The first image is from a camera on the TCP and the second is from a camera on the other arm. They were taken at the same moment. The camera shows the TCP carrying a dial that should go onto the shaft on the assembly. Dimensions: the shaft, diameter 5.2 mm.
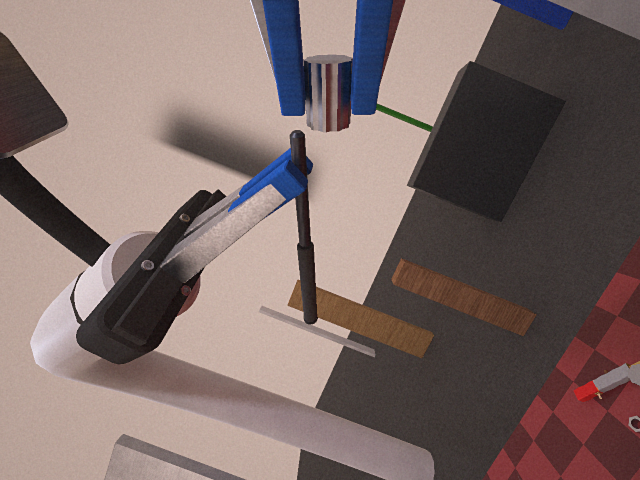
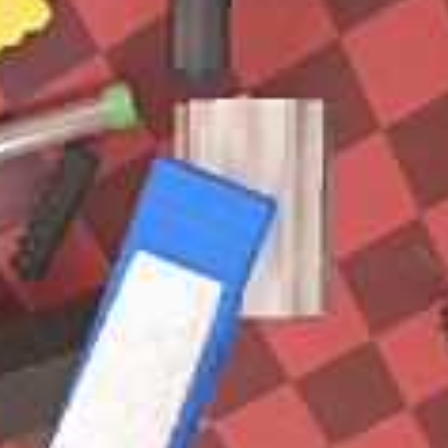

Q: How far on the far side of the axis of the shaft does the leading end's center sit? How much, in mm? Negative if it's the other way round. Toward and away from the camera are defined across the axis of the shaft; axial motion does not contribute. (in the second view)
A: 10
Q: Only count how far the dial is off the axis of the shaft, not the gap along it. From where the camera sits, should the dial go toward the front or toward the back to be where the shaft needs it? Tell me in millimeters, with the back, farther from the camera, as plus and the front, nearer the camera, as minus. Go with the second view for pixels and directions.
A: -10 mm
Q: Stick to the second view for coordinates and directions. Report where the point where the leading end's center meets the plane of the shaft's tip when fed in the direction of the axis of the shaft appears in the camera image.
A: (254, 97)
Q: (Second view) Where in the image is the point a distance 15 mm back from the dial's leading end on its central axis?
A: (252, 268)
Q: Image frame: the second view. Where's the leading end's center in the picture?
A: (254, 106)
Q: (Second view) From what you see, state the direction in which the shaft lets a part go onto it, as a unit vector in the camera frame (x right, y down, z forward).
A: [0.00, -0.98, -0.20]
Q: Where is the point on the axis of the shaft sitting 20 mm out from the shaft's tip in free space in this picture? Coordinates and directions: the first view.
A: (291, 61)
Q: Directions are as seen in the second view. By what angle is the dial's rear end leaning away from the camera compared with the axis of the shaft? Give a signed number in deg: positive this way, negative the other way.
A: 0.0
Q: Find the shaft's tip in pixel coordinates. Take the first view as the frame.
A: (296, 131)
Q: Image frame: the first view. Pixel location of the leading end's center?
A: (328, 124)
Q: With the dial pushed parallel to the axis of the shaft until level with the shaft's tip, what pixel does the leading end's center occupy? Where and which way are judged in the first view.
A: (328, 126)
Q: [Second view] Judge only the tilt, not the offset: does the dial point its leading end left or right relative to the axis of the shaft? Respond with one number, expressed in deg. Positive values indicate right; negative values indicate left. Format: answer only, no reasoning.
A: 0.0
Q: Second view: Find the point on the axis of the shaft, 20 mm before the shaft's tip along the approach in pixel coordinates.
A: (199, 321)
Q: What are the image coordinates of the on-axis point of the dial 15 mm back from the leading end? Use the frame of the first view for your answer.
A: (328, 74)
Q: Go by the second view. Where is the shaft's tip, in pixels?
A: (199, 84)
